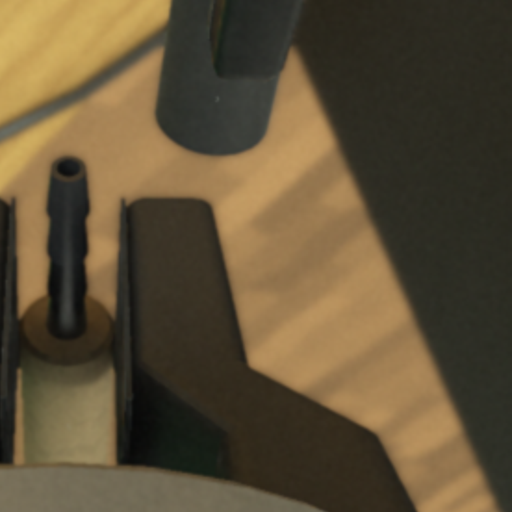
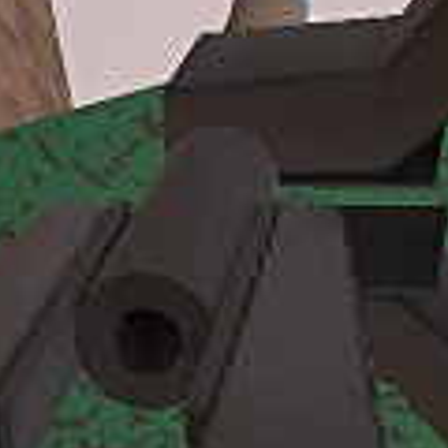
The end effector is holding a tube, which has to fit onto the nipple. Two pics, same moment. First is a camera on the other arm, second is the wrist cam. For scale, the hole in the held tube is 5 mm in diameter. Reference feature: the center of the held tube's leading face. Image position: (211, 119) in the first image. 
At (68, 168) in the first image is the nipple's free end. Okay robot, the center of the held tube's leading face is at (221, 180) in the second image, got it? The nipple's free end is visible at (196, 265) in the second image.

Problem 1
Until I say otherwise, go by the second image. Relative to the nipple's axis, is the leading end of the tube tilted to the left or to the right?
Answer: right
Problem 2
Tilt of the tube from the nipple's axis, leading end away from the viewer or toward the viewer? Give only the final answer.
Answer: away
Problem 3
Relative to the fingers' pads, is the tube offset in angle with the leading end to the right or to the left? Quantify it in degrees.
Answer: 0°
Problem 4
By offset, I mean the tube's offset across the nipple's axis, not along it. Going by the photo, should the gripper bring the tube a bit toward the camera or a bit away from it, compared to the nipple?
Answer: A bit away from the camera, 13.3 mm.
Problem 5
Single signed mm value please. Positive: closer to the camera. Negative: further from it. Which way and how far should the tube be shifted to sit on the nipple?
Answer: -13.3
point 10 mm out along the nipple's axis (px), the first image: (69, 91)
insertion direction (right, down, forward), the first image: [-0.01, 0.67, 0.75]
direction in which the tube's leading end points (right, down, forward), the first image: [-0.07, 0.69, 0.72]
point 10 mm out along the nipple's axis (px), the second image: (184, 308)
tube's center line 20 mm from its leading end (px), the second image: (185, 255)
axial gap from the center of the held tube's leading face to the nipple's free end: 10.8 mm
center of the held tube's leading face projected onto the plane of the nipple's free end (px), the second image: (232, 139)
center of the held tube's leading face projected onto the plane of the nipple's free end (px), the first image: (201, 202)
